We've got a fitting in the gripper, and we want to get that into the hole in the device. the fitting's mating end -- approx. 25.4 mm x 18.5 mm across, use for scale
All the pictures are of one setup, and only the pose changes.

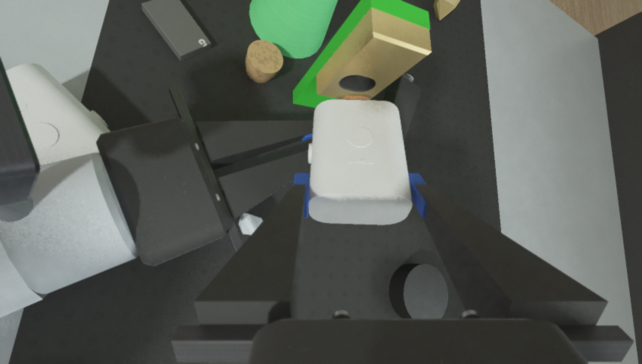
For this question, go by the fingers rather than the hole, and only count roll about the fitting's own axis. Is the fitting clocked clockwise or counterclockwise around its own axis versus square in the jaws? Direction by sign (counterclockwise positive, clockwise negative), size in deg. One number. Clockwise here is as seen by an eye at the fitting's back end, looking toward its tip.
0
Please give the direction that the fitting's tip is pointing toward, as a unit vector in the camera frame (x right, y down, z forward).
[0.03, -0.84, 0.55]

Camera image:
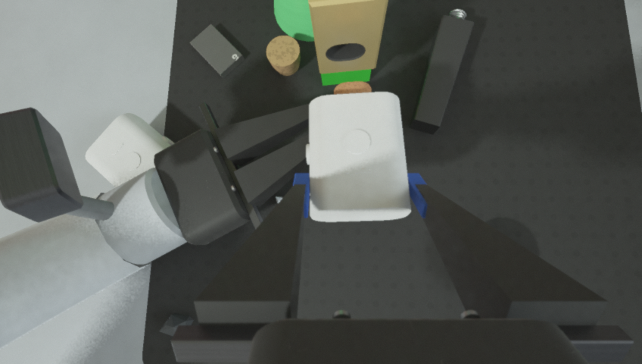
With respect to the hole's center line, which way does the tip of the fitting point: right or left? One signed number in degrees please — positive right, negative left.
+1
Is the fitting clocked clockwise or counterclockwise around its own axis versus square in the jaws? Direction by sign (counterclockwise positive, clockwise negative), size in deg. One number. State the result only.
+4
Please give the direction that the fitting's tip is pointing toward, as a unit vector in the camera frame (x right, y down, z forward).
[-0.02, -0.95, 0.30]

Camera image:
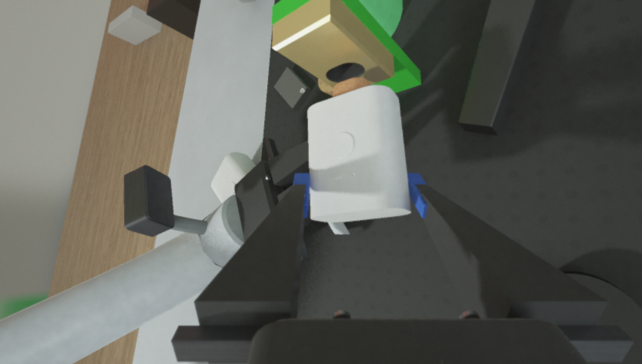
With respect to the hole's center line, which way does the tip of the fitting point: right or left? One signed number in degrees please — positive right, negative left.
-2
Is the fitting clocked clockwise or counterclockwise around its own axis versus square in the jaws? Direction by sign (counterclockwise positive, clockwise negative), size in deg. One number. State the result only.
+31
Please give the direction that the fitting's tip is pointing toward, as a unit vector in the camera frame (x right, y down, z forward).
[-0.04, -0.97, 0.25]
